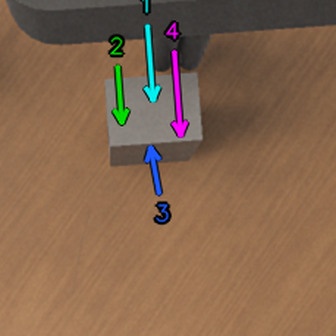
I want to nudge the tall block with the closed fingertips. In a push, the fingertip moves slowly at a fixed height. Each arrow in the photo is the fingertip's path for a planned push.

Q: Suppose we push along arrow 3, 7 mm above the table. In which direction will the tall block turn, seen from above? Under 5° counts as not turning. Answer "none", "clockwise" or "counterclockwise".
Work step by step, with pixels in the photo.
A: The push goes from (159, 193) to (150, 148).
In the photo, it goes mostly up.
The center of mass is at (150, 123). Projected to the push's height, it's at (148, 133).
The push's line passes through the center of mass.
Pushing up, through the center of mass, slides it with almost no turn.
Answer: none
